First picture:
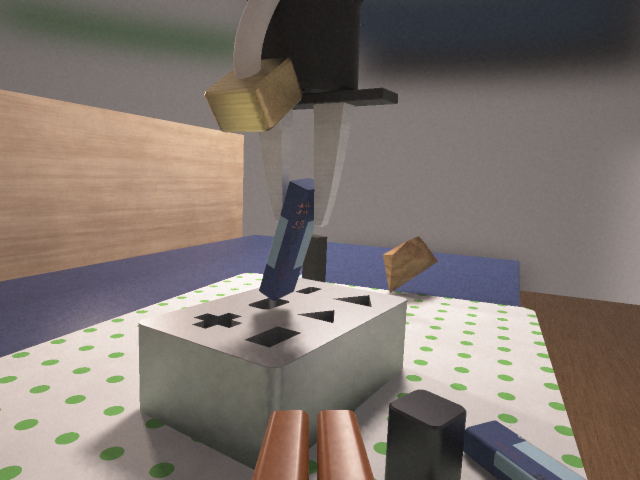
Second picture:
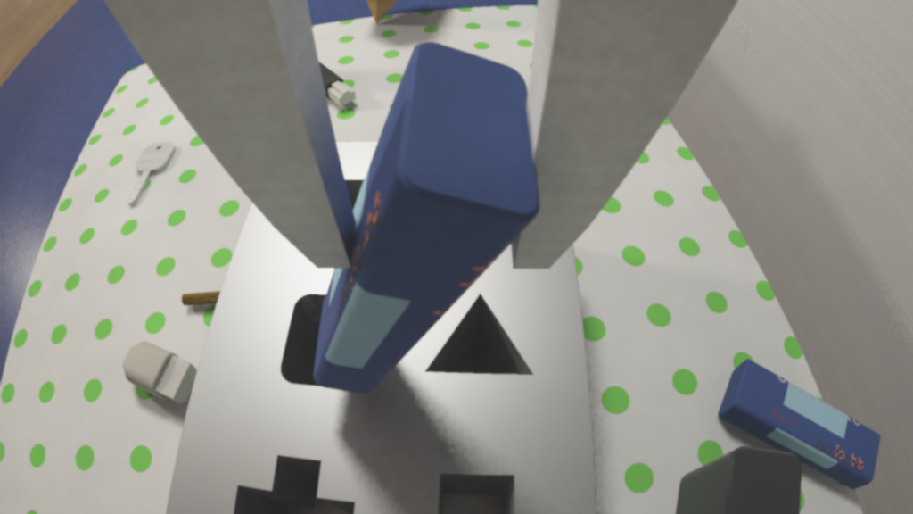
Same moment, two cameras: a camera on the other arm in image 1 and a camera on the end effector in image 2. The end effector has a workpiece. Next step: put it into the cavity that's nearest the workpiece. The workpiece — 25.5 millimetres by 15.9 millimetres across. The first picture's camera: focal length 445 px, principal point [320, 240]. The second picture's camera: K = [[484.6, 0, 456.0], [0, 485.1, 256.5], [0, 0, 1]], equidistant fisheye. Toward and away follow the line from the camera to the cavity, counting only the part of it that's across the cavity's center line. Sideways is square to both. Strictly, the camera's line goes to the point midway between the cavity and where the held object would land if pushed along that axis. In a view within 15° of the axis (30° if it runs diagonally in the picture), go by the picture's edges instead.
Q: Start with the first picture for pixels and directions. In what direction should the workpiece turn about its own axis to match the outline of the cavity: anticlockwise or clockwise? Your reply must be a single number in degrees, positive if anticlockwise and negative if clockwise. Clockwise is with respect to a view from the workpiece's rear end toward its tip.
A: -2
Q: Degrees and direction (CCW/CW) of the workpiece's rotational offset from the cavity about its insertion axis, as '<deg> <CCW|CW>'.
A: 2 CCW
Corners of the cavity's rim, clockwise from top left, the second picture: [296, 292], [359, 295], [345, 388], [277, 382]
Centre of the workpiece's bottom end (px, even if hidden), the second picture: [348, 343]
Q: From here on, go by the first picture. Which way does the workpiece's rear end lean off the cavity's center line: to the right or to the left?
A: Right
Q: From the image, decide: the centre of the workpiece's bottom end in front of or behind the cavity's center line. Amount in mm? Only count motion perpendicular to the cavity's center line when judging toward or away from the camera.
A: 13.5 mm in front
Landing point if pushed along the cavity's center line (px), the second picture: [357, 363]
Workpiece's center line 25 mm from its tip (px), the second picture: [367, 308]
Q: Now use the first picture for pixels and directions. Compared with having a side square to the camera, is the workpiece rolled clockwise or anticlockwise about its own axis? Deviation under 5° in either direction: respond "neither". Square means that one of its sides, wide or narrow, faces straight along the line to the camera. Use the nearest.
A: Clockwise
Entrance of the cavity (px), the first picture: [269, 303]
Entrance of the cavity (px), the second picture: [319, 337]
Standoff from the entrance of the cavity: 13.0 mm
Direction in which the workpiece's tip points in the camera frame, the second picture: [-0.36, 0.46, 0.81]
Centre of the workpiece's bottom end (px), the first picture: [276, 291]
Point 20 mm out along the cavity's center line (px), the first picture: [269, 277]
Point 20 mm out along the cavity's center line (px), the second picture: [300, 303]
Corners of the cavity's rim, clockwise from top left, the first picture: [245, 305], [271, 296], [292, 301], [266, 310]
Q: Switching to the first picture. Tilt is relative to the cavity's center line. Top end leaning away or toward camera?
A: toward
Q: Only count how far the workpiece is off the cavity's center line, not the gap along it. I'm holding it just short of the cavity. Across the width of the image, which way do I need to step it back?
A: To the left.
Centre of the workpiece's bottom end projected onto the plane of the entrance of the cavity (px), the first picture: [276, 308]
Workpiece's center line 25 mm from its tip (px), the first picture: [285, 261]
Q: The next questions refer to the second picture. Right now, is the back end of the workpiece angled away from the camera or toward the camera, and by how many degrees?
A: Toward the camera, 16 degrees
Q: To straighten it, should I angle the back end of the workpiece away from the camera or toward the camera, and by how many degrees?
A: Away from the camera, 16 degrees
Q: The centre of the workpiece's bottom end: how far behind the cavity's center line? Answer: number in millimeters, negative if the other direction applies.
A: -12.9
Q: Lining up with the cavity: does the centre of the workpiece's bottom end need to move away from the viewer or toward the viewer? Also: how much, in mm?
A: 12.9 mm away
